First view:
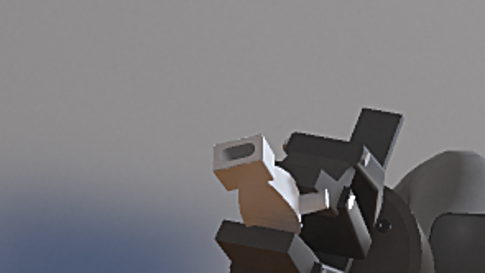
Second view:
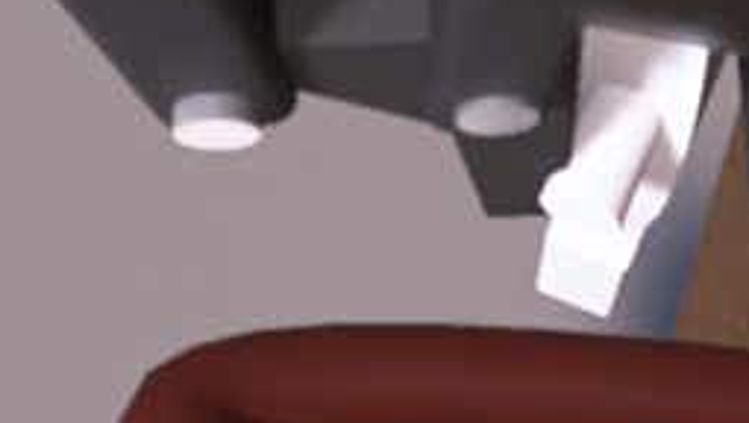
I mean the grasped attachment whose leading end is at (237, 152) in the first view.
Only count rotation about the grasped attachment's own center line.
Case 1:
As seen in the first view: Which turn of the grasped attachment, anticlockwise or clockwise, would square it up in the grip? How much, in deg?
clockwise, 26.0°

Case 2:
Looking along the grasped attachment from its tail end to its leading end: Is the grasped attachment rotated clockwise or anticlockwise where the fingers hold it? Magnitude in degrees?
clockwise, 26.0°

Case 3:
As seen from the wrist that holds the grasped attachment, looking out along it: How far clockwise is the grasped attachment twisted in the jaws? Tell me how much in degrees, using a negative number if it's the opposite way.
+26.0
